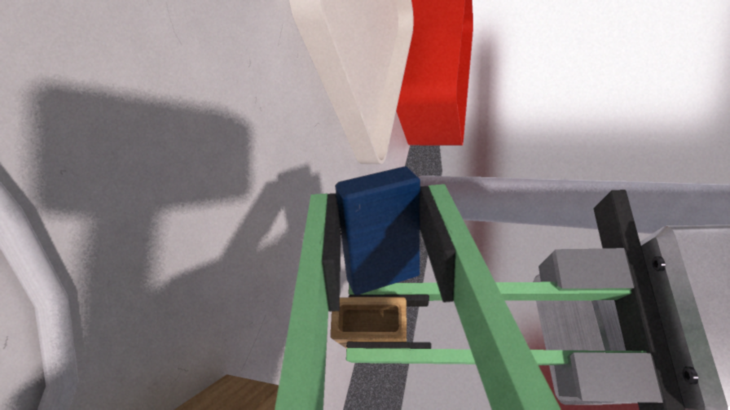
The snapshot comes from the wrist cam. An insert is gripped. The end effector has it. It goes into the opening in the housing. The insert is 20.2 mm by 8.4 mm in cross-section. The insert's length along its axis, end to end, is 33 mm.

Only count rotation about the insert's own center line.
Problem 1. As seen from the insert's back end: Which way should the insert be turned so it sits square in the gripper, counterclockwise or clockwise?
Clockwise
